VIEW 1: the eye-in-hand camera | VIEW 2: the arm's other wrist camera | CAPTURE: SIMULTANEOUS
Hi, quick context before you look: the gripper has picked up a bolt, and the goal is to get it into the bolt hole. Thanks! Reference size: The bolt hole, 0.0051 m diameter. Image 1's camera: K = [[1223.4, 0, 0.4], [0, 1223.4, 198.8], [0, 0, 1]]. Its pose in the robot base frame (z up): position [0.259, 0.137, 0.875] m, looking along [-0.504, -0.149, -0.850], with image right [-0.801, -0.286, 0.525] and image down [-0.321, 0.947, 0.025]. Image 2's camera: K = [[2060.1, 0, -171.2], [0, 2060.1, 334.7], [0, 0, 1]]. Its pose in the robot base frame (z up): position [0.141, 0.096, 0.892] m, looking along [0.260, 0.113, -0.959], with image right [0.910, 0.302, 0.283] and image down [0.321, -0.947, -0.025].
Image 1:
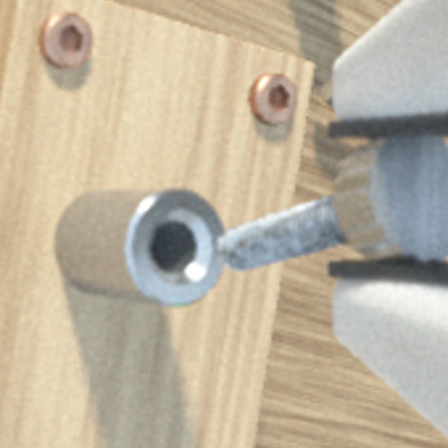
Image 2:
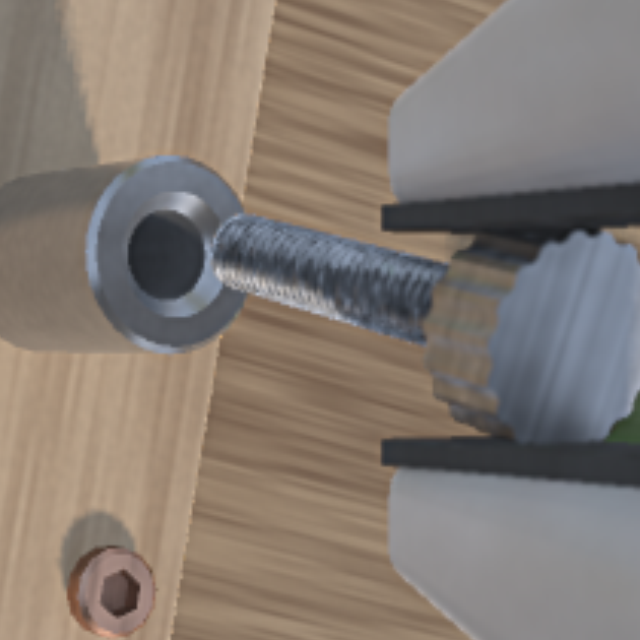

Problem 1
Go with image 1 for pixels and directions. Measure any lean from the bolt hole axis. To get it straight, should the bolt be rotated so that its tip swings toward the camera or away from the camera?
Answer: Toward the camera
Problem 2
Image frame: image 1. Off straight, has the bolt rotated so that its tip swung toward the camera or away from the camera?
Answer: Away from the camera
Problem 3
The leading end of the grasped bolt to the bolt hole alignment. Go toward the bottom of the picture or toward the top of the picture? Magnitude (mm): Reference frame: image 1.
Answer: 0.1 mm down
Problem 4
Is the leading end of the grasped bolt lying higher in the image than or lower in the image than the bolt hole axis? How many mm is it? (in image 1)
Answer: 0.1 mm higher
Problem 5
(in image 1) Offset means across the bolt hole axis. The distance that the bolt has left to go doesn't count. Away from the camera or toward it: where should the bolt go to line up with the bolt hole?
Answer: Toward it
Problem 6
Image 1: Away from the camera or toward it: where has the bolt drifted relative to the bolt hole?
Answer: Away from it
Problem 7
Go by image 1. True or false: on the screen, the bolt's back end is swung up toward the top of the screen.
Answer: True
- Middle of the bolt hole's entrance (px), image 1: [179, 247]
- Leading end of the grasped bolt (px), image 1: [236, 249]
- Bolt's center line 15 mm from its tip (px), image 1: [345, 217]
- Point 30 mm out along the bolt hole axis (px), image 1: [413, 263]
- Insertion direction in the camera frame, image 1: [-0.41, 0.00, 0.91]
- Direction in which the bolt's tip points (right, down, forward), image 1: [-0.38, 0.20, 0.90]
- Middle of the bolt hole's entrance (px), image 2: [176, 254]
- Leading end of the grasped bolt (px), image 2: [239, 250]
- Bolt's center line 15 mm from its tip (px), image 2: [435, 304]
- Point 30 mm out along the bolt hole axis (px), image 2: [571, 229]
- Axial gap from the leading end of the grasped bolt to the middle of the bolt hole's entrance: 7.5 mm
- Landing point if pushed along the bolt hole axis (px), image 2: [160, 255]
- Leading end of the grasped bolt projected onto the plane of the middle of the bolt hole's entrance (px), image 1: [189, 246]
